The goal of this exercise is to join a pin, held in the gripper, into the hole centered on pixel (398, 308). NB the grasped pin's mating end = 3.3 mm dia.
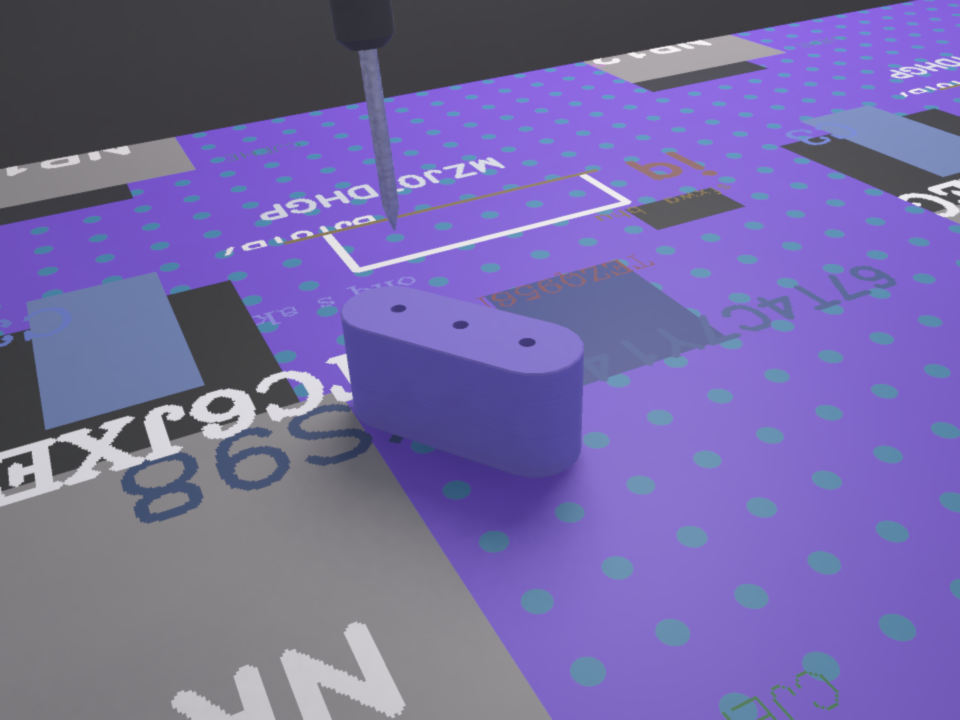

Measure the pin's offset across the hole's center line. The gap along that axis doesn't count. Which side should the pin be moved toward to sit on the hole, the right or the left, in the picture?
left
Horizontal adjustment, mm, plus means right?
-0.8 mm
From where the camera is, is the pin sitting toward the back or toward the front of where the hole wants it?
front
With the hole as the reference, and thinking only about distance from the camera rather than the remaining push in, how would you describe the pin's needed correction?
Further from the camera
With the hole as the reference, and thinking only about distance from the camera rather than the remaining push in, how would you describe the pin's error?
Closer to the camera than the target
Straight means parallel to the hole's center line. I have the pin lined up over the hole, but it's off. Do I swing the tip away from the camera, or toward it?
Away from the camera.
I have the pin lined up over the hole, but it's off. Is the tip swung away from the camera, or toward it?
Toward the camera.
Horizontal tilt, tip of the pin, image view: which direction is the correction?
Left
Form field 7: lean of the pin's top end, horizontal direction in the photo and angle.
Left, 3°
